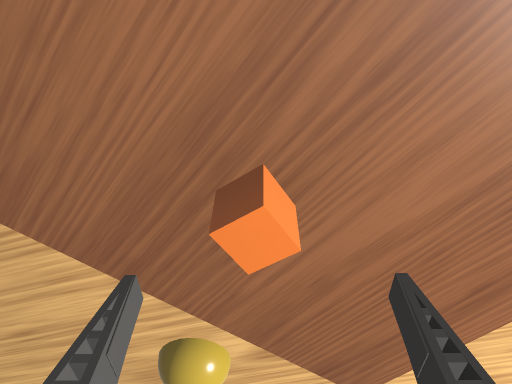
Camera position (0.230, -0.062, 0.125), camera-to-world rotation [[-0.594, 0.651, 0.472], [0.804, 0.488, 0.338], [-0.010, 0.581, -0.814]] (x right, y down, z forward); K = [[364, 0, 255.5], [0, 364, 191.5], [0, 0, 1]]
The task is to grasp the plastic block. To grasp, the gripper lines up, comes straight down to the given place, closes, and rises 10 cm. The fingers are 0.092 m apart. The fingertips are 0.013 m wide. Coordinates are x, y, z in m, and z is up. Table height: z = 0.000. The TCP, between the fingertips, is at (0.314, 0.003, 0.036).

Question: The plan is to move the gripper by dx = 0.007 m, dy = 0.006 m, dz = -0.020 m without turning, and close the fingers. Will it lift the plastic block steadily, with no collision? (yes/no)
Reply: no
